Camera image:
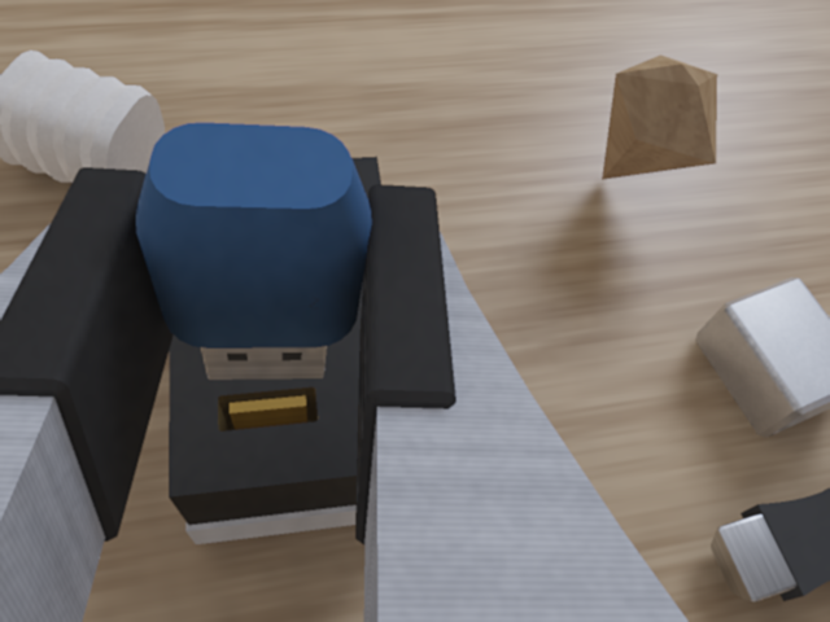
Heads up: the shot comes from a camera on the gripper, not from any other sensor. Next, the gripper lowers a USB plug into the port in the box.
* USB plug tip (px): (267, 360)
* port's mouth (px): (267, 408)
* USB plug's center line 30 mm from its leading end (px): (254, 183)
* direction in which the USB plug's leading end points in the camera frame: [-0.14, 0.48, 0.87]
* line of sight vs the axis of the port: 21.8 degrees
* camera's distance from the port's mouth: 9.8 cm
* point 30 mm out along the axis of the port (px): (244, 289)
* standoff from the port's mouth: 16.7 mm
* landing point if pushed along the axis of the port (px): (276, 416)
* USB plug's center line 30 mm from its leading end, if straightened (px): (236, 184)
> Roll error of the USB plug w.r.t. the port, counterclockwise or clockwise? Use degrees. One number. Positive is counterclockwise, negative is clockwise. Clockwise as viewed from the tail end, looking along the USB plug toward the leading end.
-4.1
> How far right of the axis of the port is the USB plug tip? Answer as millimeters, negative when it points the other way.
0.9
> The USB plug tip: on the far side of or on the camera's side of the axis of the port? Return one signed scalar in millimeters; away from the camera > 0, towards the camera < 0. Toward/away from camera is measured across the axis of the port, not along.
-1.2
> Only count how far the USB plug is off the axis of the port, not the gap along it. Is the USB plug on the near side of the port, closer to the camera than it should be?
Yes
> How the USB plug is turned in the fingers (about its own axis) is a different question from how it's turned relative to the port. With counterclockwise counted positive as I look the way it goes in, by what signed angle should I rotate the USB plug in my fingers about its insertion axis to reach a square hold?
-3.9°
